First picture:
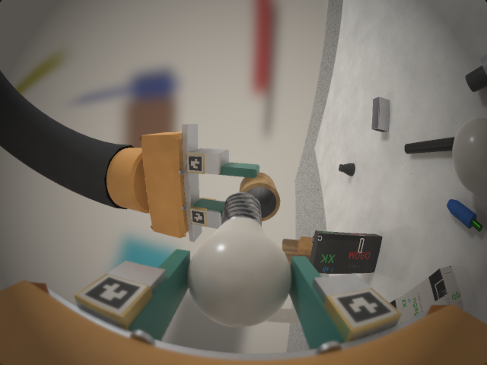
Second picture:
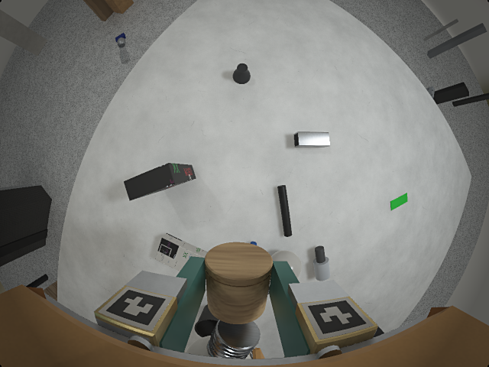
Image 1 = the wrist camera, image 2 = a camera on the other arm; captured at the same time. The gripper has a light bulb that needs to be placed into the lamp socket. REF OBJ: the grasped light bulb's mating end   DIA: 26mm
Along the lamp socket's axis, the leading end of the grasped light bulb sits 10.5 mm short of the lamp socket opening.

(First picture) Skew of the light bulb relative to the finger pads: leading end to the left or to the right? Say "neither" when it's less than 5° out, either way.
neither

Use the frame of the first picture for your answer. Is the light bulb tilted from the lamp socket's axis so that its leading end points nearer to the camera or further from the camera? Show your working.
Leading end at (242, 205)
50 mm back along its center line: (239, 266)
If it were straight, that would be at (239, 250)
The difference has a component of 18.4 px further from the camera
At about 1.5 px/mm, that's 18.4 / 1.5 = 12.3 mm
Its rear end leans asin(12.3 / 50) = 14° that way, so its leading end points nearer to the camera
=> Nearer

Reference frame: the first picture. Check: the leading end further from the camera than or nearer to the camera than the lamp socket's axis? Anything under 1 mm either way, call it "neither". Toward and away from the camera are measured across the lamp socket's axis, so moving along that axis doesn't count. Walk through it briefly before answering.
The first picture: leading end at (242, 205), lamp socket at (259, 203)
The second picture: leading end at (239, 330), lamp socket at (236, 302)
Let g be the gap along the axis, d the offset away from the first picture's camera, and s the offset to the right in the first picture
s ≈ -12.5 mm
In the first picture it looks 0.4 mm out along the axis: 0.41 g + 0.91 d + 0.1 s = 0.4
In the second picture it looks 16.4 mm out along the axis: 0.68 g - 0.05 d - 0.73 s = 16.4
Solving: g = 10.5 mm, d = -2.9 mm
=> Nearer
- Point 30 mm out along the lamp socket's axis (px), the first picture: (261, 223)
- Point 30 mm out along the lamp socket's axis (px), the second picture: (235, 330)
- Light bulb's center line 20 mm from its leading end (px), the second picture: (229, 345)
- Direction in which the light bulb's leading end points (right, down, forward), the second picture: [0.30, -0.93, -0.19]
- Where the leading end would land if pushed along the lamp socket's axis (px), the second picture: (239, 319)
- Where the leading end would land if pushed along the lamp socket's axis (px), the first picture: (242, 200)

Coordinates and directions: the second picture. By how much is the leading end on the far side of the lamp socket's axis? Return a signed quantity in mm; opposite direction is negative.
-12.6

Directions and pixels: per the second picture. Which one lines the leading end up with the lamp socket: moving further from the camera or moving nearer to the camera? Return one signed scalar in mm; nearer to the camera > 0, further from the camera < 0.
-12.6
